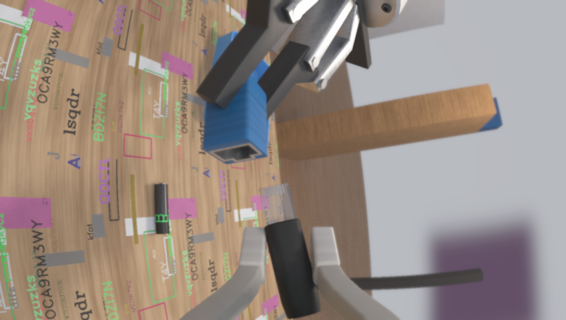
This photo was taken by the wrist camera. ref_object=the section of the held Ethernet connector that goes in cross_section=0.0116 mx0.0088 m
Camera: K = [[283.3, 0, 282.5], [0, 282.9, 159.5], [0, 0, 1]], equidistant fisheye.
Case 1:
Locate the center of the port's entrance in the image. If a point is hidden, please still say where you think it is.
(235, 152)

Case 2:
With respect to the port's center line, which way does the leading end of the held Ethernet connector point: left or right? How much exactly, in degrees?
10 degrees left

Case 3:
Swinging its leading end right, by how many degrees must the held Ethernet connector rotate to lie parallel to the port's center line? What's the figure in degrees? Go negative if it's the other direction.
10

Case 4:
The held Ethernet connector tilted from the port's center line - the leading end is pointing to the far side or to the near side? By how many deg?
1 degree to the far side

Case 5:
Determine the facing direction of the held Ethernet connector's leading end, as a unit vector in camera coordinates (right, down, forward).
[-0.23, -0.91, 0.36]

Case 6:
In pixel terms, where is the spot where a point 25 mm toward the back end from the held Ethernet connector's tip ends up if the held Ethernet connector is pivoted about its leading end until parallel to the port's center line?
(275, 250)

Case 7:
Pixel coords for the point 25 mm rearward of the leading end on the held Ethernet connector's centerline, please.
(287, 248)

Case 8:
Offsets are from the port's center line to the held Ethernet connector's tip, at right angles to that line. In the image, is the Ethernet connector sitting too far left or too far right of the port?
Right

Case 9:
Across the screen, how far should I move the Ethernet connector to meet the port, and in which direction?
12.8 mm to the left

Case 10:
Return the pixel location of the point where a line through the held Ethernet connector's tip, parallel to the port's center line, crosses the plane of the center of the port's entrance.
(272, 180)

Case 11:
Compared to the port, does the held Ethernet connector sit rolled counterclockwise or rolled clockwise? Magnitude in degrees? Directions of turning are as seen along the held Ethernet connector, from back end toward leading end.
22 degrees clockwise

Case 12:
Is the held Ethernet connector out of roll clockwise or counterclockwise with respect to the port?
Clockwise

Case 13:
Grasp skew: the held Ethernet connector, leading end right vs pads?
No

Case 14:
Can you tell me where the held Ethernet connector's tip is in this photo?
(273, 187)

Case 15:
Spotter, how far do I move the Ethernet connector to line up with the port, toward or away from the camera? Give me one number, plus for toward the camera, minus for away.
+29.1 mm

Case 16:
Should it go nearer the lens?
Yes

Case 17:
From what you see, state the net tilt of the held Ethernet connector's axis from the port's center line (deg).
11
